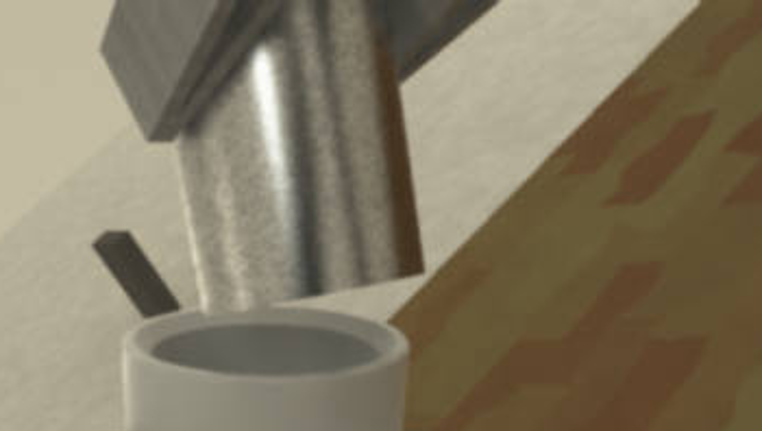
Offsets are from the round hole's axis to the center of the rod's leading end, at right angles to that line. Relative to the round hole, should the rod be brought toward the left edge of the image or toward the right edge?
It should be brought toward the left edge.
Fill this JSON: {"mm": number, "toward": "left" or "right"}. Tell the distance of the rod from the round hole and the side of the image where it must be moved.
{"mm": 5.7, "toward": "left"}
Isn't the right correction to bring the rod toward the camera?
No
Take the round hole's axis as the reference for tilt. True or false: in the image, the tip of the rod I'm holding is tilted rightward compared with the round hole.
True
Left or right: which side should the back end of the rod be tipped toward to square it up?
Right
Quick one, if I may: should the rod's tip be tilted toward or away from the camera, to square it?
Away
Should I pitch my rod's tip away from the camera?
Yes.
